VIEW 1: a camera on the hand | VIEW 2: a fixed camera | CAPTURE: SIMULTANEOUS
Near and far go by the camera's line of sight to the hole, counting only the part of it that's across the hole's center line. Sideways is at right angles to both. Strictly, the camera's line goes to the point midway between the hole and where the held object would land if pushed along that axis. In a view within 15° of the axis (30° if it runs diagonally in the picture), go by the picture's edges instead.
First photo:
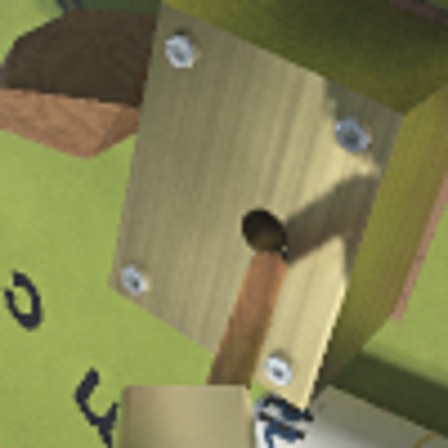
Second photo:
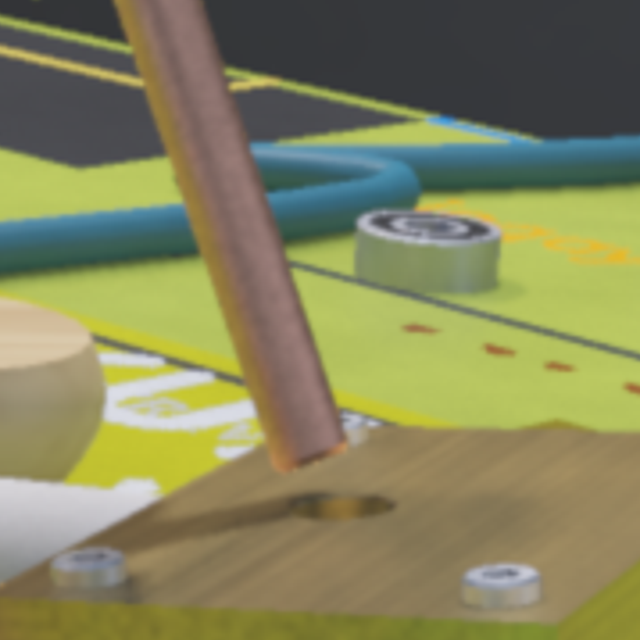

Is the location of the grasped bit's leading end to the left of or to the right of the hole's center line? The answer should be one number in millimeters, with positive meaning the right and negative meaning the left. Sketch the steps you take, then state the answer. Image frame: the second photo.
Leading end at (314,462), hole at (342,507)
Gap along the axis ≈ 2.4 mm
Pushed straight in, it lands at (315,496)
Its miss has a component of 26.5 px to the left
Scale that way ≈ 14.38 px/mm
Offset = 26.5 / 14.38 = 1.8 mm
Answer: -1.8

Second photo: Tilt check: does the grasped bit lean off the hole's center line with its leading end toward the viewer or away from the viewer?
Toward

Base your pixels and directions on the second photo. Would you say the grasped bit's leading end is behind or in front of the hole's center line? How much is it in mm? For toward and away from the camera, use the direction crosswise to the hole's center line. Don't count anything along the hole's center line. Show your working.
The second photo: leading end at (314,462), hole at (342,507)
The first photo: leading end at (269,264), hole at (263,232)
Let g be the gap along the axis, d the offset away from the second photo's camera, and s the offset to the right in the second photo
s ≈ -1.8 mm
In the second photo it looks 3.2 mm out along the axis: 0.98 g + 0.22 d = 3.2
In the first photo it looks 4.1 mm across the axis (down is positive): 0.79 d - 0.62 s = 4.1
Solving: g = 2.4 mm, d = 3.8 mm
Answer: Behind, 3.8 mm

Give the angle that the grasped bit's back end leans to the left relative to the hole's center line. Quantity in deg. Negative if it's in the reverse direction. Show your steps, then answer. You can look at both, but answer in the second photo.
Leading end at (314,462)
30 mm back along its center line: (173,45)
If it were straight, that would be at (294,17)
The difference has a component of 124.2 px to the left
At about 14.76 px/mm, that's 124.2 / 14.76 = 8.4 mm
Its back end leans asin(8.4 / 30) = 16° that way, so its leading end points to the right
Answer: 16
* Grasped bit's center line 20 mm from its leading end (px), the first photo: (236,360)
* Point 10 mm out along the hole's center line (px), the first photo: (227,261)
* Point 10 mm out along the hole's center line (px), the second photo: (336,362)
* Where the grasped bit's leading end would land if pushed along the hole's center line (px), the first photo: (277,257)
